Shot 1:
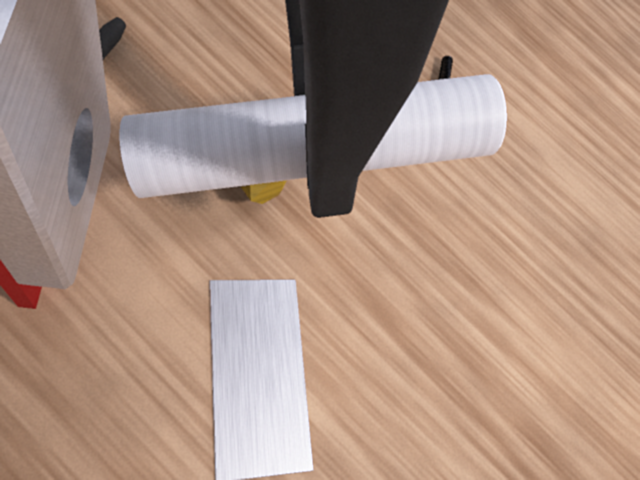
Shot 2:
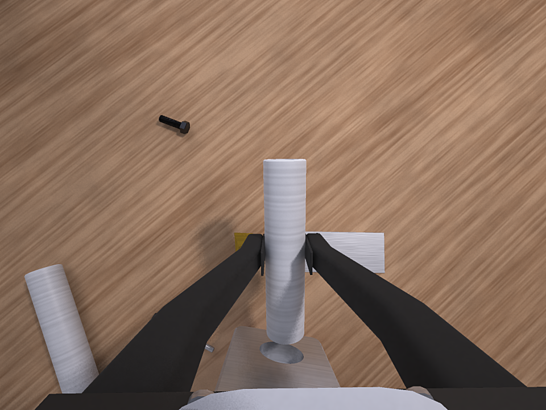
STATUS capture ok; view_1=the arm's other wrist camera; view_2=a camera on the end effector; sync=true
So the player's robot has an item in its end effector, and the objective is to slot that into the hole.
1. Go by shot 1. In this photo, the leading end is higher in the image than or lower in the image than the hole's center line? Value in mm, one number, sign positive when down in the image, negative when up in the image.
-2.6
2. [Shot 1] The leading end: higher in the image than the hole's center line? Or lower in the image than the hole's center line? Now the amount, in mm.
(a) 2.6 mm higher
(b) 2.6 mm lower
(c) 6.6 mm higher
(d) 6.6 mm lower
a
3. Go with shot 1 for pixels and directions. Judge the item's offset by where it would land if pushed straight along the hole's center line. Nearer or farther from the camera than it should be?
nearer
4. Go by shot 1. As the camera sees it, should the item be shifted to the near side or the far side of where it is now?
the far side
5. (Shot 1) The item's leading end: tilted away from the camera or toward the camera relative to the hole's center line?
away
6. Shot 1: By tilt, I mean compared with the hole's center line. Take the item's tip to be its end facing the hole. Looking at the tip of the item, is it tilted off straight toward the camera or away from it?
Away
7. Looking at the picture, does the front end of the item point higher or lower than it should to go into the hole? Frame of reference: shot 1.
lower
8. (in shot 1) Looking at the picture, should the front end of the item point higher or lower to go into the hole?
higher
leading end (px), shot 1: [133, 157]
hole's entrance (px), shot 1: [81, 157]
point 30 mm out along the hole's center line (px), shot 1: [192, 177]
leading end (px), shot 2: [285, 331]
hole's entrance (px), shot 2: [281, 351]
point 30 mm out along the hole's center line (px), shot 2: [289, 301]
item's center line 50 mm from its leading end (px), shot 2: [285, 250]
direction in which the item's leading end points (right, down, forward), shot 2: [0.01, 0.98, 0.20]
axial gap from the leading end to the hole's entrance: 13.9 mm
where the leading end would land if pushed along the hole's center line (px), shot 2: [281, 355]
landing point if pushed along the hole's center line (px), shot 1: [79, 147]
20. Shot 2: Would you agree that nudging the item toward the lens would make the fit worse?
Yes
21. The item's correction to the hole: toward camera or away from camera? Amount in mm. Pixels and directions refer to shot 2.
Away from camera, 4.7 mm.
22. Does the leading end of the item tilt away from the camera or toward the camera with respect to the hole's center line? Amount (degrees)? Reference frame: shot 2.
away, 17 degrees
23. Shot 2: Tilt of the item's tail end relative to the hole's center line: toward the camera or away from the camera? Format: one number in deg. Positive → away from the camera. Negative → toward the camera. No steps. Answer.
-17
